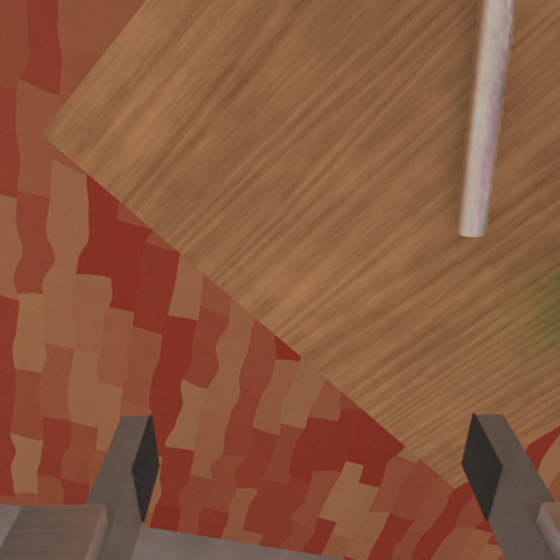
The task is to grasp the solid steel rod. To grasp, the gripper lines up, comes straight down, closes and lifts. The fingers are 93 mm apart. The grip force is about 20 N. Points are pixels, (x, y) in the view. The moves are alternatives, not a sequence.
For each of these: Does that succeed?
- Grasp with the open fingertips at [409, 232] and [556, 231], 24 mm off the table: No.
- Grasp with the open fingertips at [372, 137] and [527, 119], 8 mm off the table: Yes.
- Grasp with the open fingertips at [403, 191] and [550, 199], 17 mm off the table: No.
